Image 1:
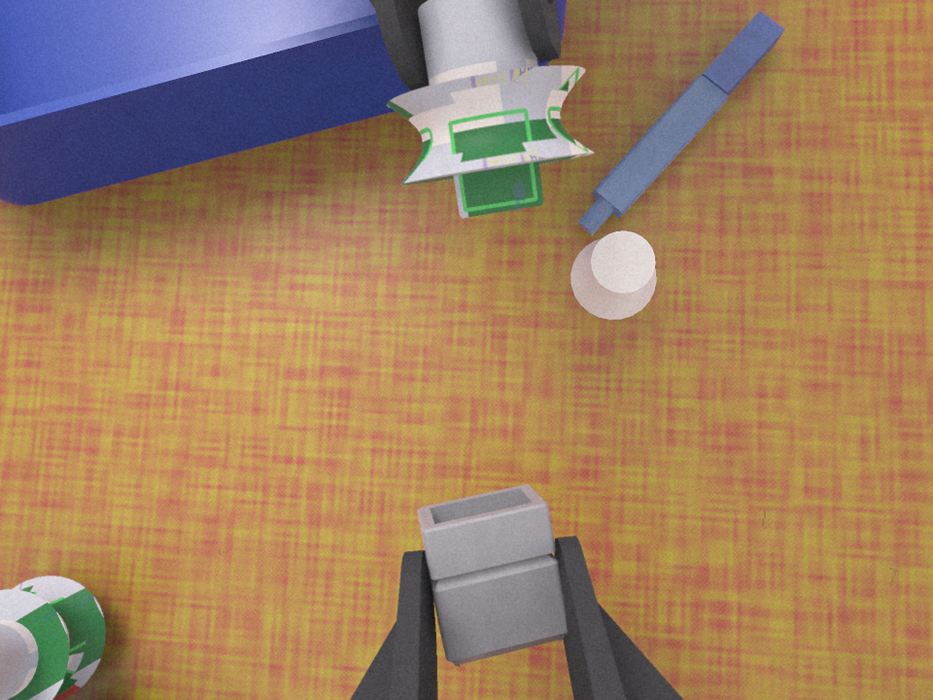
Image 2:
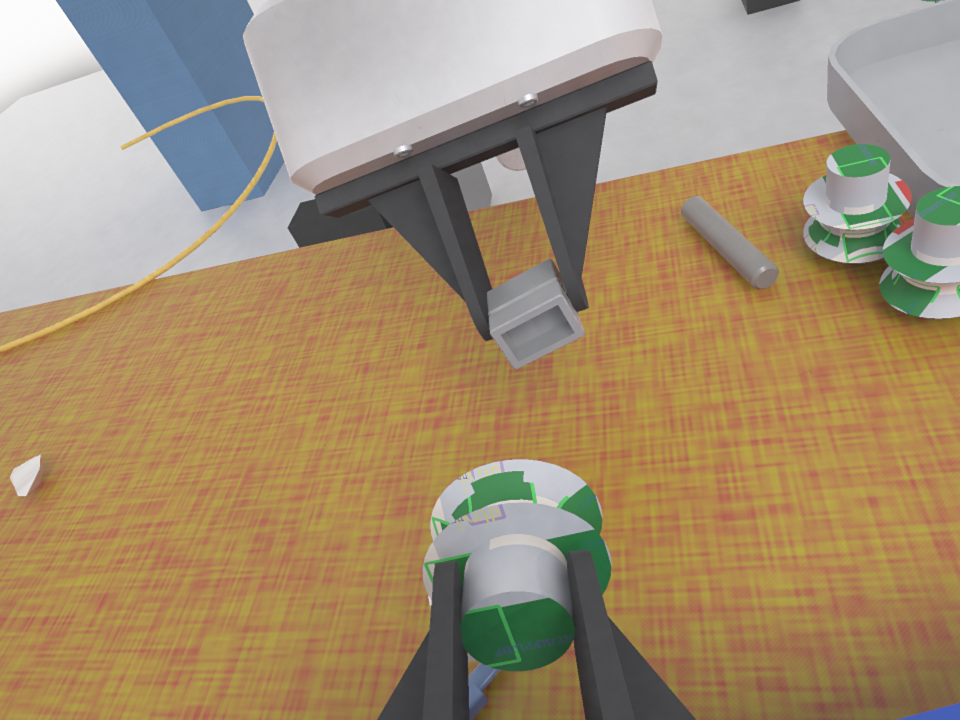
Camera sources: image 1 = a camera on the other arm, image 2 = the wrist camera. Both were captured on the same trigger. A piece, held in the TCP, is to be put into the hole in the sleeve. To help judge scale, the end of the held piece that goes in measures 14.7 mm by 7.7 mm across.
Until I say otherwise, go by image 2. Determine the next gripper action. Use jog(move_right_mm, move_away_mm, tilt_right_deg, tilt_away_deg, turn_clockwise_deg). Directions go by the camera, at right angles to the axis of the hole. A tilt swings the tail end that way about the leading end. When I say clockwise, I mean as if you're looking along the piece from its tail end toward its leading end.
jog(11.2, -9.6, 3, 8, -13)

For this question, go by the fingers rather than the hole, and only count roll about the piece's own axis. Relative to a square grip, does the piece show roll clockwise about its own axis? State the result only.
no

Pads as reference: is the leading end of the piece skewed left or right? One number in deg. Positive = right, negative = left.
3.4
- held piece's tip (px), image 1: (502, 211)
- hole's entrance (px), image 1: (479, 505)
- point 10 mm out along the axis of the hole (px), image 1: (469, 448)
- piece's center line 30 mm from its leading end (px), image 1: (476, 31)
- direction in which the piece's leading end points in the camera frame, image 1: [0.15, 0.96, 0.22]
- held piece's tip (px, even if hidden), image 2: (515, 503)
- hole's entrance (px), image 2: (537, 333)
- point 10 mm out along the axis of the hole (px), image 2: (542, 354)
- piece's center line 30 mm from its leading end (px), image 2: (516, 611)
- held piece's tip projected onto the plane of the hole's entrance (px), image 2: (500, 371)
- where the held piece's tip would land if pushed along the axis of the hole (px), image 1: (549, 482)
